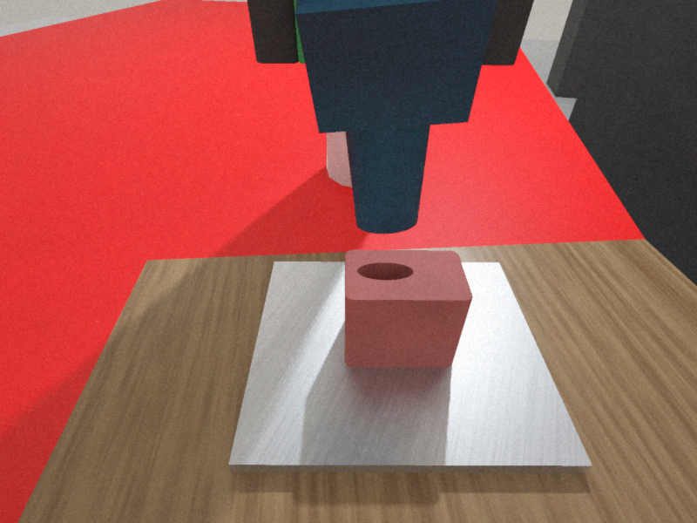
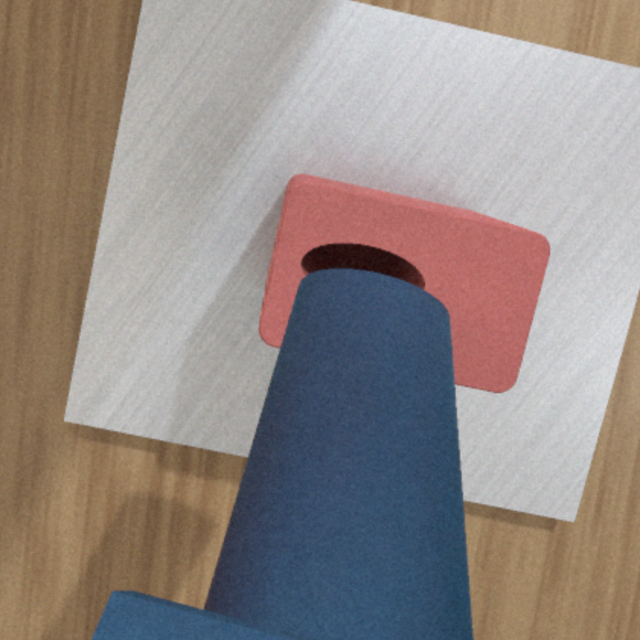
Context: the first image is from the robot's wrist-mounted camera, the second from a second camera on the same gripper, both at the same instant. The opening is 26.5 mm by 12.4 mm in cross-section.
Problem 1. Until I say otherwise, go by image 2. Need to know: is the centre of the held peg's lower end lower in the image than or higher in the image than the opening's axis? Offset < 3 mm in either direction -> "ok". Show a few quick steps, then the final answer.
Tip at (374, 299), opening at (363, 274)
Gap along the axis ≈ 26.7 mm
Pushed straight in, it lands at (357, 271)
Its miss has a component of 3.3 px toward the top of the picture
Scale that way ≈ 4.73 px/mm
Offset = 3.3 / 4.73 = 0.7 mm
Answer: ok
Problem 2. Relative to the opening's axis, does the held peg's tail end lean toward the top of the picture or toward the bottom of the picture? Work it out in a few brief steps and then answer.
Tip at (374, 299)
50 mm back along its center line: (346, 561)
If it were straight, that would be at (439, 414)
The difference has a component of 164.7 px toward the bottom of the picture
At about 9.47 px/mm, that's 164.7 / 9.47 = 17.4 mm
Its tail end leans asin(17.4 / 50) = 20° that way, so its tip points toward the top of the picture
Answer: down
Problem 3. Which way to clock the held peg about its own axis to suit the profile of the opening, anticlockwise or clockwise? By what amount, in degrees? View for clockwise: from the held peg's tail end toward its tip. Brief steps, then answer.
Across its tip, its midline runs from (308, 283) to (440, 316)
Matched to the opening, that would run from (308, 283) to (440, 316)
So it's rolled about 0°
Answer: 0°
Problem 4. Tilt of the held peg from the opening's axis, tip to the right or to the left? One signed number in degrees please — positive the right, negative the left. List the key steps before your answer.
Tip at (374, 299)
50 mm back along its center line: (346, 561)
If it were straight, that would be at (439, 414)
The difference has a component of 84.5 px to the left
At about 9.95 px/mm, that's 84.5 / 9.95 = 8.5 mm
Its tail end leans asin(8.5 / 50) = 10° that way, so its tip points to the right
Answer: 10
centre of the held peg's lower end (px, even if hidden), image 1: (386, 223)
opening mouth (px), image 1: (385, 271)
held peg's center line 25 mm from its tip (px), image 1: (387, 186)
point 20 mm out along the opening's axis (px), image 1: (388, 236)
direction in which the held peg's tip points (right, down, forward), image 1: [0.08, 0.46, 0.88]
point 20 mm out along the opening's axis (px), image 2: (375, 295)
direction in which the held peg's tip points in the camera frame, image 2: [0.15, -0.45, 0.88]
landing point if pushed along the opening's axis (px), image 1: (382, 270)
